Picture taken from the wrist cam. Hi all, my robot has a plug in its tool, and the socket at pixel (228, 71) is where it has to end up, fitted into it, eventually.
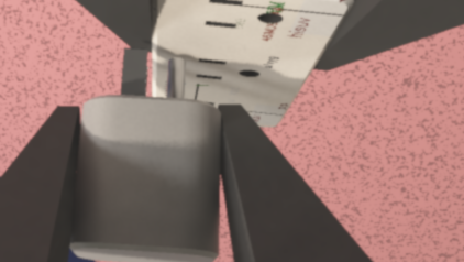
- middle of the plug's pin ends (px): (155, 58)
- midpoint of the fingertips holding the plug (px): (149, 124)
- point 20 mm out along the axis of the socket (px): (224, 140)
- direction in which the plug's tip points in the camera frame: [0.06, -0.89, 0.44]
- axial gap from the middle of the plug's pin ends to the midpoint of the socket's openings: 2.2 mm
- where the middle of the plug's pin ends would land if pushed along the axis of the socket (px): (156, 51)

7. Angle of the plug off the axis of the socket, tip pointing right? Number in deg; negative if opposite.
-3

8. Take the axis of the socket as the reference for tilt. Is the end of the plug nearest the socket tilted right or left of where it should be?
left

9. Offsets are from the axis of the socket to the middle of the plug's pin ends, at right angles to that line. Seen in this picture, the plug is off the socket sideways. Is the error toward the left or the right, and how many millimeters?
Toward the left, 20.5 mm

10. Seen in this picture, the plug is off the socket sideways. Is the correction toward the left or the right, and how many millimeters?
Toward the right, 20.5 mm

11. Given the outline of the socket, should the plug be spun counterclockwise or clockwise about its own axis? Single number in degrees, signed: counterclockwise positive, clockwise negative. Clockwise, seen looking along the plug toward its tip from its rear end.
0

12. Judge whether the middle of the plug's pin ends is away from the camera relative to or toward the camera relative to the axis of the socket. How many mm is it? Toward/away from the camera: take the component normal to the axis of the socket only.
toward, 10.2 mm

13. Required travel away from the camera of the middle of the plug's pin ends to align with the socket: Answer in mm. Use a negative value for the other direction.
10.2
